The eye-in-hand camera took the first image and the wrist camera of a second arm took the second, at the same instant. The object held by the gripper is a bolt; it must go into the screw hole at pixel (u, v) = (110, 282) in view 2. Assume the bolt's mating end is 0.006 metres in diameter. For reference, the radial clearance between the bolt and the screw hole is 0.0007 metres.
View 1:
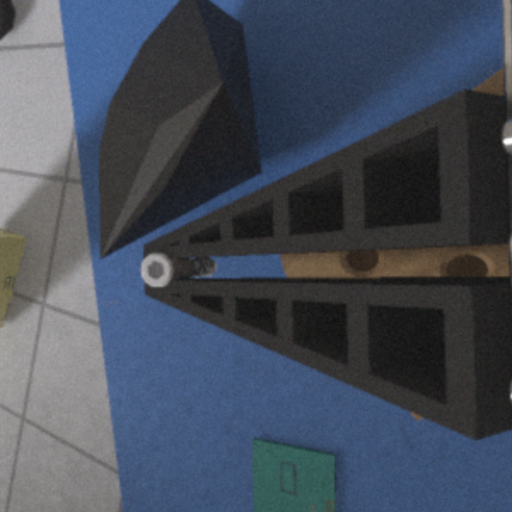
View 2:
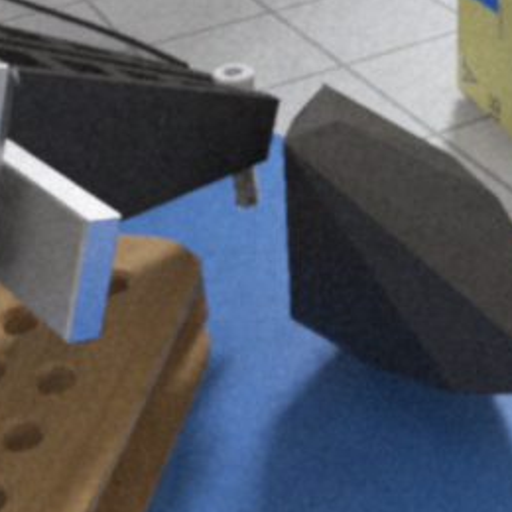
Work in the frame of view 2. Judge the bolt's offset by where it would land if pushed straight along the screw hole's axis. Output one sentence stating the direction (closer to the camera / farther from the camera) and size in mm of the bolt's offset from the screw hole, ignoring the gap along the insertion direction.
The bolt is 22.5 mm farther from the camera.
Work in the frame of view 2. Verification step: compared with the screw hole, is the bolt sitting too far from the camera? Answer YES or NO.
YES
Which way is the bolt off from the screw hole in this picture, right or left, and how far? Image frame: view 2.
Right, 33.7 mm
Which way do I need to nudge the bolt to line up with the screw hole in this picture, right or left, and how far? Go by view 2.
Left, 33.7 mm
